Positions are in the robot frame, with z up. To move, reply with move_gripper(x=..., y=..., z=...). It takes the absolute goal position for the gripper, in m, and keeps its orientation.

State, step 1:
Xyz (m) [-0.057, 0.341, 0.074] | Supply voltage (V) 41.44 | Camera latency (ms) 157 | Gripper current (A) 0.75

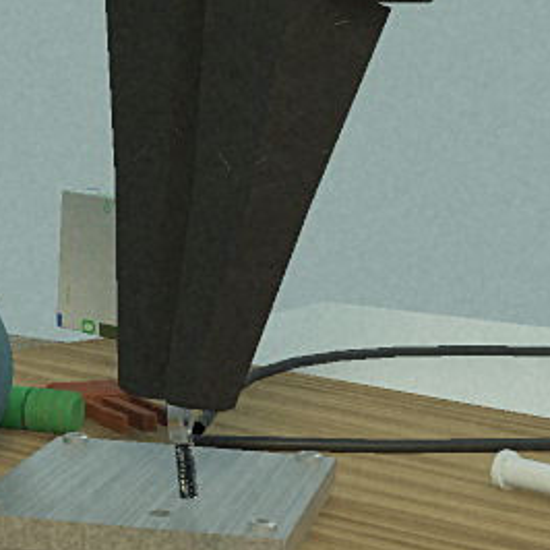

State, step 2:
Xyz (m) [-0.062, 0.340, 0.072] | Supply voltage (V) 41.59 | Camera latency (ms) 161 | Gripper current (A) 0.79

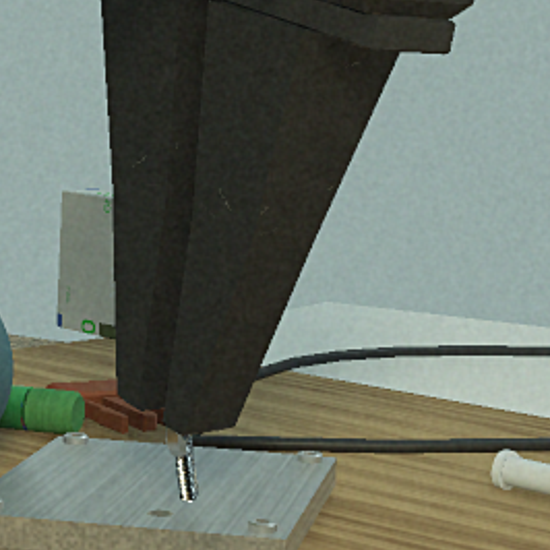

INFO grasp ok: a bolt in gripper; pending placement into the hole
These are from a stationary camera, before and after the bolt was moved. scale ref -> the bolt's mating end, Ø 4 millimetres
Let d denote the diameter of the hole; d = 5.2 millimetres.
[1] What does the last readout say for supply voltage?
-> 41.59 V

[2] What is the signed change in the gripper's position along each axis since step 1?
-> [-0.005, -0.001, -0.002]
